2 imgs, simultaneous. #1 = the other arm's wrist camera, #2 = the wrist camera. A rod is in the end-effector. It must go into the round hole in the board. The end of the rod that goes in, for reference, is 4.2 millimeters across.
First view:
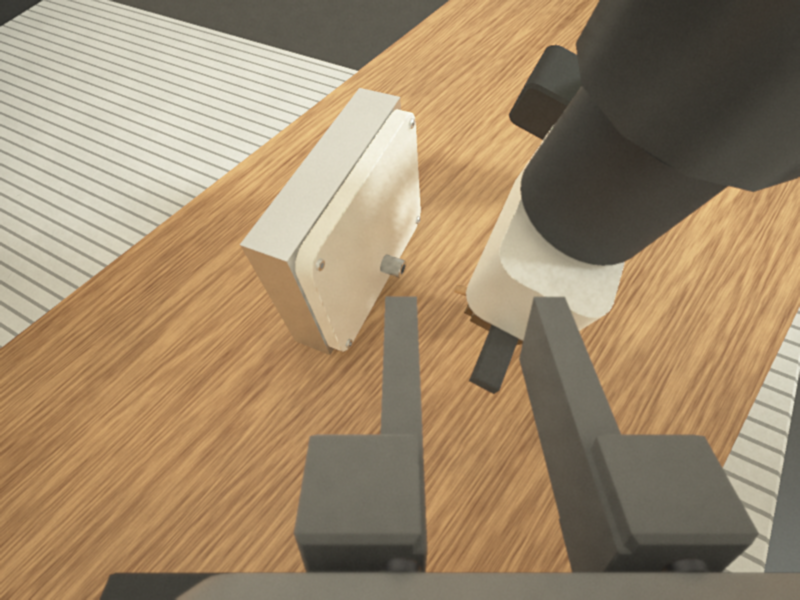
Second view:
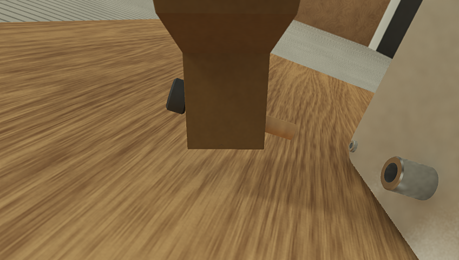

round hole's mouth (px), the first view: (403, 269)
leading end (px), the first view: (456, 288)
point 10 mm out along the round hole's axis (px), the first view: (421, 275)
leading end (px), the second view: (292, 132)
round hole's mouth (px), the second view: (390, 172)
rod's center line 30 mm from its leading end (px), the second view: (177, 95)
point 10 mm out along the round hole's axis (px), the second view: (356, 161)
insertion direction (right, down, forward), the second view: [0.95, 0.29, 0.13]
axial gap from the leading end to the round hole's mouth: 28.3 mm
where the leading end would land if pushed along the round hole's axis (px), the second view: (391, 163)
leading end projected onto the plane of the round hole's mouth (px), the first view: (401, 269)

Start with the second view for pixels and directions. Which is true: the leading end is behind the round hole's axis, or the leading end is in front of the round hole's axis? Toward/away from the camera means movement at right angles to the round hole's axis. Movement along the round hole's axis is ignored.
behind

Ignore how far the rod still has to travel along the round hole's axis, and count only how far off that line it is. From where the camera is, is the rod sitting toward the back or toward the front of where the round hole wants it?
back

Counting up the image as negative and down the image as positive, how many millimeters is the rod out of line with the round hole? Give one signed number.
-2.4 mm

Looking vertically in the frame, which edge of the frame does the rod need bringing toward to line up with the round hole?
The bottom edge

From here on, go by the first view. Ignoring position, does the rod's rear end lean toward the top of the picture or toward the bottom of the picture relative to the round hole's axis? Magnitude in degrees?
0 degrees

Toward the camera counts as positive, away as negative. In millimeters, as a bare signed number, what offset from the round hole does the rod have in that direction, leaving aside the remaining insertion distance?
2.5

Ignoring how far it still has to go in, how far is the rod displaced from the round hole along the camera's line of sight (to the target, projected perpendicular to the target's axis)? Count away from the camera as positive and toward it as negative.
-2.5 mm
